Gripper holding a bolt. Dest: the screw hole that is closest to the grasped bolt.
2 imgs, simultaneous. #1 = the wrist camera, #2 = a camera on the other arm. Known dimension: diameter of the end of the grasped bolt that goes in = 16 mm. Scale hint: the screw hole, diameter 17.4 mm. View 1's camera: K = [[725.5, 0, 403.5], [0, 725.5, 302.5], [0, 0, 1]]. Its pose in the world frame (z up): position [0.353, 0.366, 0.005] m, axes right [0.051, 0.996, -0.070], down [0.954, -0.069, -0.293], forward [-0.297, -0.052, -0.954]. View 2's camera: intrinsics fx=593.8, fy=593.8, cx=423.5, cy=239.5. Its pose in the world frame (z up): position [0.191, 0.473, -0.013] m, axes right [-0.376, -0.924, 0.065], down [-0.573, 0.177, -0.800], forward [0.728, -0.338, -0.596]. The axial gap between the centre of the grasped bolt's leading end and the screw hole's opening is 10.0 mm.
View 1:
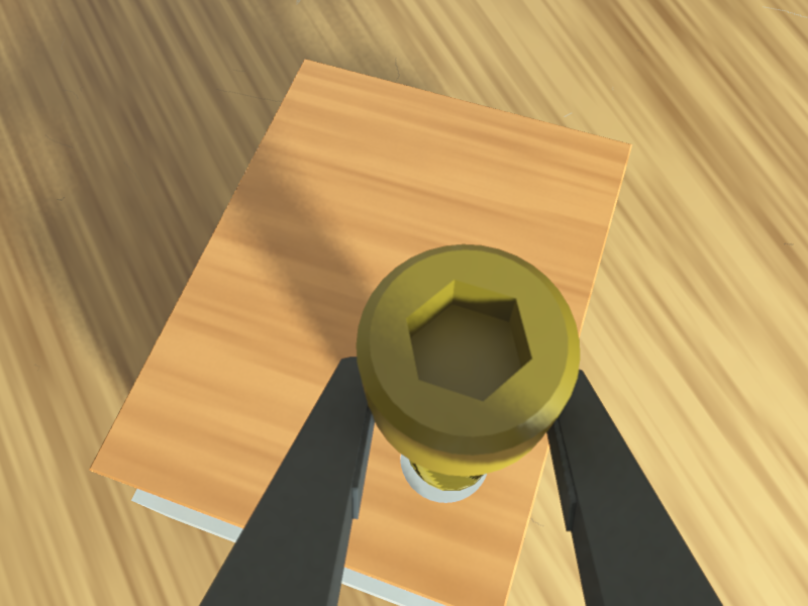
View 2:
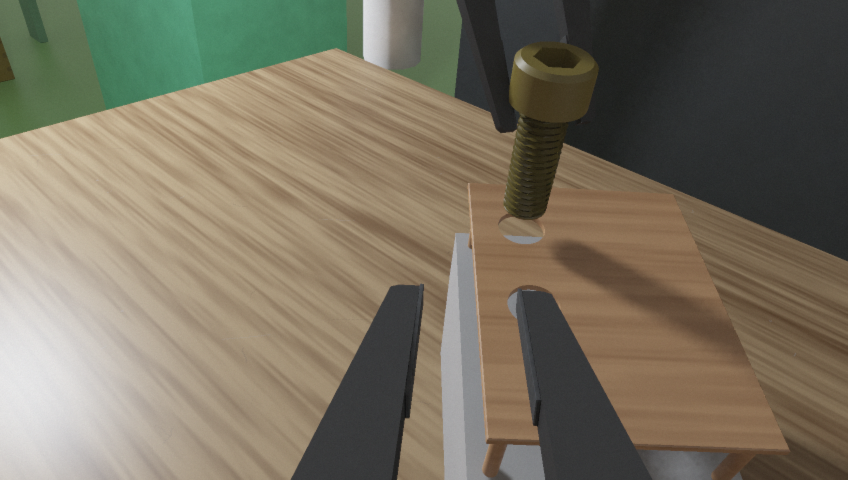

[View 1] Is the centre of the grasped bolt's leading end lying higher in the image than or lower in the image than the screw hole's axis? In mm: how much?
lower, 0.5 mm
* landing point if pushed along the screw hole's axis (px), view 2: (519, 227)
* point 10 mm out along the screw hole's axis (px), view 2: (526, 207)
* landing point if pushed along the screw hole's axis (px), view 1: (448, 459)
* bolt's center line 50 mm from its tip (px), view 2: (552, 79)
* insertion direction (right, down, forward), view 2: [-0.06, 0.71, 0.70]
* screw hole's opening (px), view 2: (521, 227)
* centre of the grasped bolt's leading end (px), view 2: (524, 206)
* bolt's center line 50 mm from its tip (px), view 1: (464, 359)
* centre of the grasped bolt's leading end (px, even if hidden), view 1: (449, 447)
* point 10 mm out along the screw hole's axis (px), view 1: (446, 444)
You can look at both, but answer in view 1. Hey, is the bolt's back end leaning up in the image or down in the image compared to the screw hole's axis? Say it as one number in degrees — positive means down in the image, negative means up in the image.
+1
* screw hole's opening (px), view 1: (444, 456)
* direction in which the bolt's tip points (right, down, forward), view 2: [-0.05, 0.73, 0.68]
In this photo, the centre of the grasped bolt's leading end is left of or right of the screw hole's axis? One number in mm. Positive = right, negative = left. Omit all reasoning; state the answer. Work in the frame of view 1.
+0.6
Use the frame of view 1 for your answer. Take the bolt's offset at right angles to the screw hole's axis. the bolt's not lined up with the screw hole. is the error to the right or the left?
to the right
